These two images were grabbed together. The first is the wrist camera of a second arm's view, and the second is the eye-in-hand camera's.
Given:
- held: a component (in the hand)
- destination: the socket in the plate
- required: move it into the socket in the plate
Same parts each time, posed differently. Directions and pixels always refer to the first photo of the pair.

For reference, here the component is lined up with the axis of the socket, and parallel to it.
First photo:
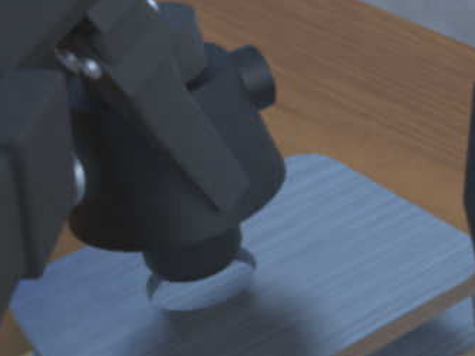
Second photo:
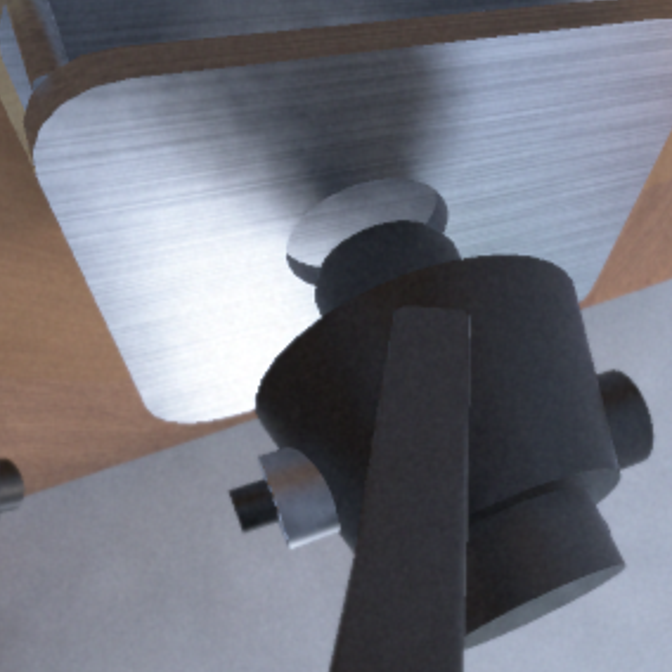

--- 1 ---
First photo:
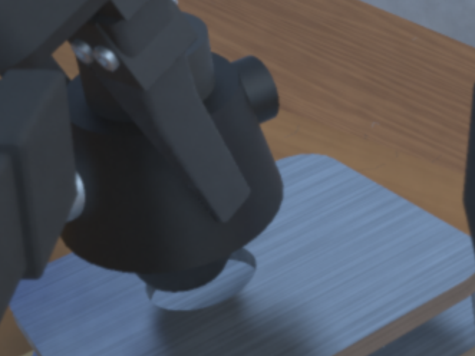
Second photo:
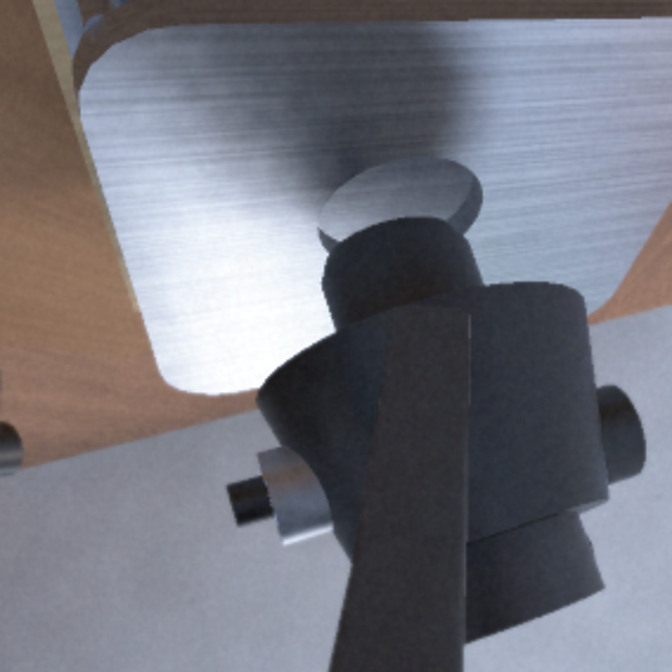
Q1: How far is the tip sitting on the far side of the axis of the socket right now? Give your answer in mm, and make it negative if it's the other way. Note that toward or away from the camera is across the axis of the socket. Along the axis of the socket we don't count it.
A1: -2
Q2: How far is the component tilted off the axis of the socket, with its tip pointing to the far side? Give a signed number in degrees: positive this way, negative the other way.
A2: 8
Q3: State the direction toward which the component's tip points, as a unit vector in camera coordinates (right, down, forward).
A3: [0.06, 0.84, 0.54]

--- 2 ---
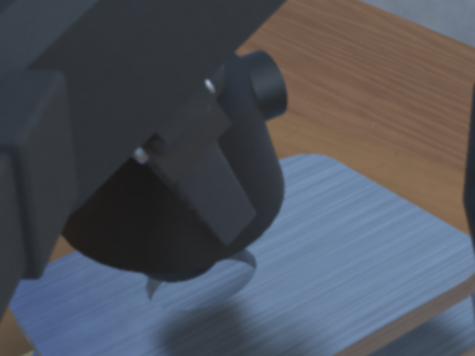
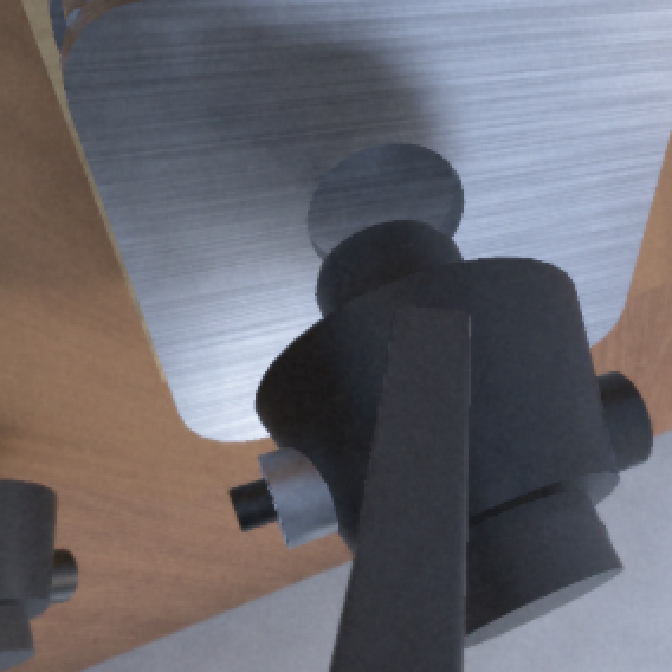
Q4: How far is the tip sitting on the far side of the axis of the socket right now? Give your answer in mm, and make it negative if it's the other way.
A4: -3
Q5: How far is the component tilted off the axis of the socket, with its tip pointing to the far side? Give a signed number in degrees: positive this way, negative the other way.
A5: 15
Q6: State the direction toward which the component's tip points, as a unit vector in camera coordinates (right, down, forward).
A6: [-0.02, 0.79, 0.61]

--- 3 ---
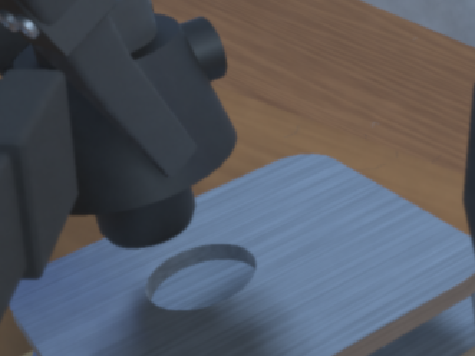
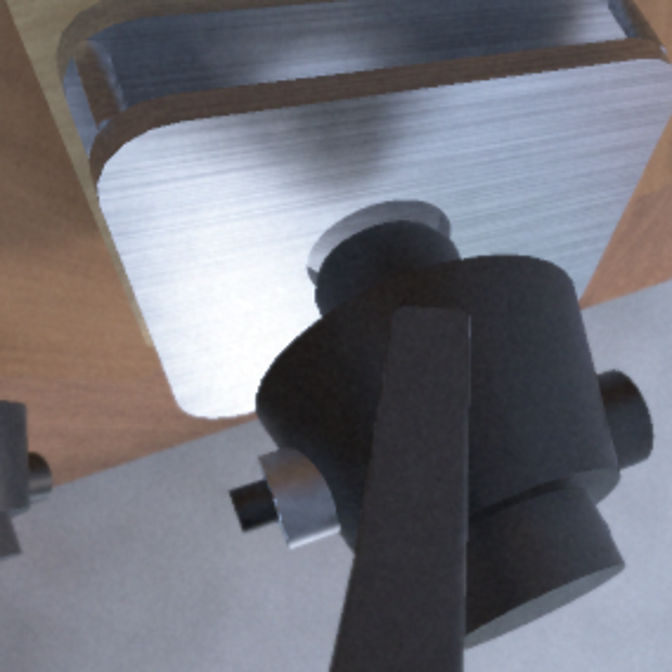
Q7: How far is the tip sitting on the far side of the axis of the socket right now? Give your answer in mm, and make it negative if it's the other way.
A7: 12
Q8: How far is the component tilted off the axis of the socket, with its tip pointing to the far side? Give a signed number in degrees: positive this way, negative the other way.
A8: 0
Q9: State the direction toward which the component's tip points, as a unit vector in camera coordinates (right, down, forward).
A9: [0.16, 0.89, 0.43]

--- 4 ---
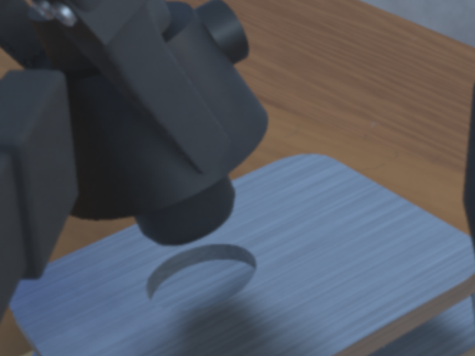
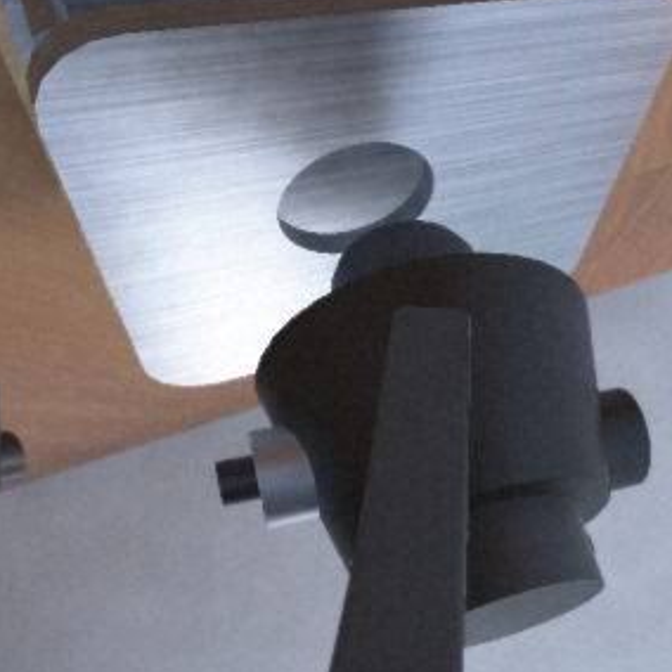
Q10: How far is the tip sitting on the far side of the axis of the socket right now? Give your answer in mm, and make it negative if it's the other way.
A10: 2
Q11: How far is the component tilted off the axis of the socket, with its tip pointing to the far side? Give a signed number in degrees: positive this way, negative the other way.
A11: 0
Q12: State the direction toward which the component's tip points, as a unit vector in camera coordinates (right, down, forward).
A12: [0.29, 0.84, 0.45]

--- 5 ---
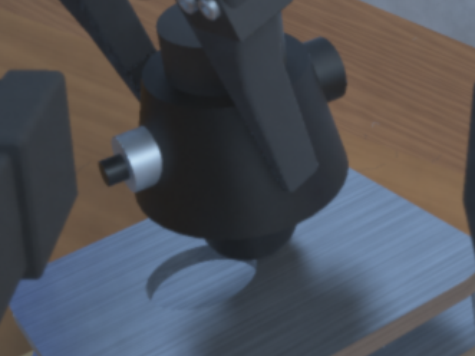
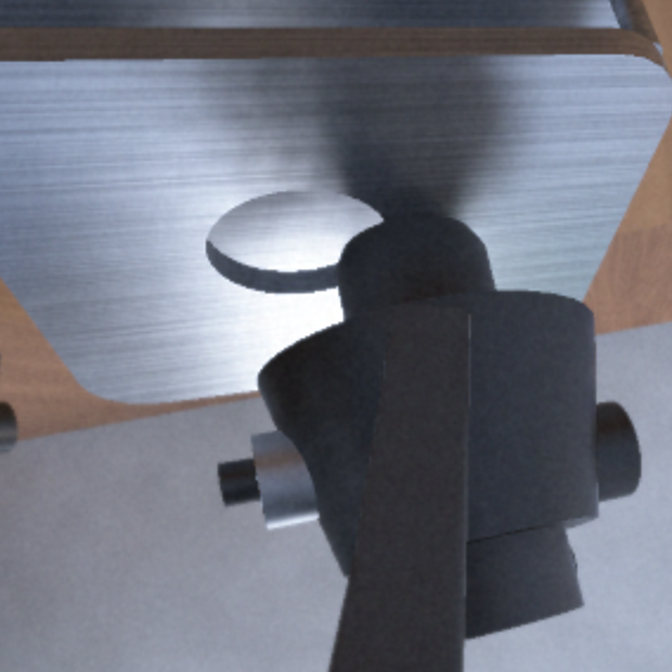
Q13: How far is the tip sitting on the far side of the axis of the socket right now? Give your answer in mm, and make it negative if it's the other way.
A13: 8
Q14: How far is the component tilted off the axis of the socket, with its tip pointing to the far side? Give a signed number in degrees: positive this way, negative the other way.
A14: 8
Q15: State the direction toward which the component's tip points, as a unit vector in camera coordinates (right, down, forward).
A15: [0.07, 0.84, 0.54]
